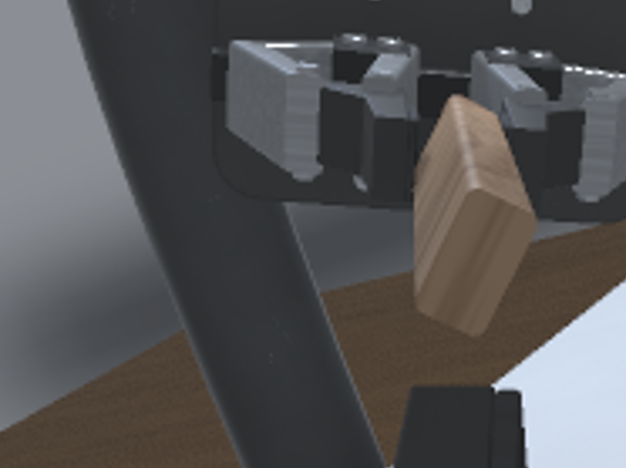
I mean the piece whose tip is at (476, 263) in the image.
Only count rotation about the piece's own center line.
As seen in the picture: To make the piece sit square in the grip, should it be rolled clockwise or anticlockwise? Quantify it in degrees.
Anticlockwise, 22 degrees
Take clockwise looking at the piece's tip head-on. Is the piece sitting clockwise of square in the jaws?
Yes
